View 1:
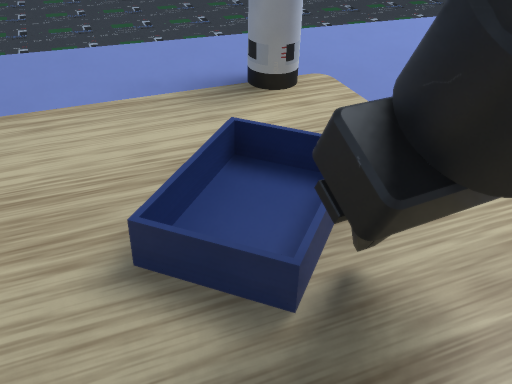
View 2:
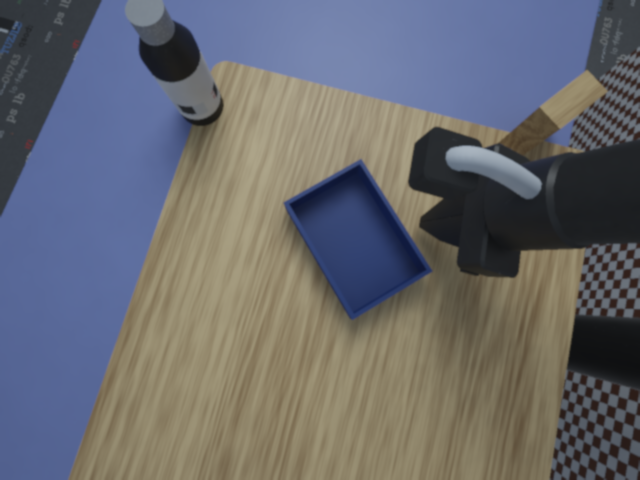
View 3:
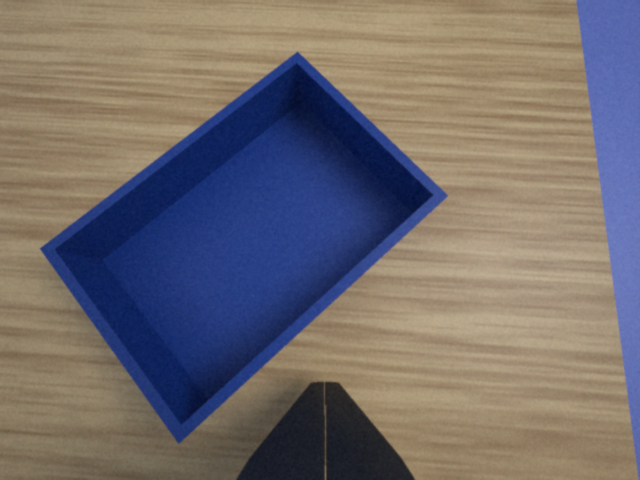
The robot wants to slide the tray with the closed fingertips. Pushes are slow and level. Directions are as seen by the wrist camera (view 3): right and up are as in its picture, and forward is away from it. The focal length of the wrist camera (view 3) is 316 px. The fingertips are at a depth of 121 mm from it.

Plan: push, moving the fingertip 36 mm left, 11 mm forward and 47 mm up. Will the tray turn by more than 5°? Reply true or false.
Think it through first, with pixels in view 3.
The push goes from [324, 385] to [239, 260].
In view 3, it goes mostly up.
The center of mass is at [256, 233].
The push's line passes left of the center of mass.
Pushing up, left of the center of mass, turns it clockwise.
Answer: true

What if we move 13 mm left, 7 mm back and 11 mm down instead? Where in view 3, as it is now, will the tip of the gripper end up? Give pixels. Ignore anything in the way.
[290, 424]
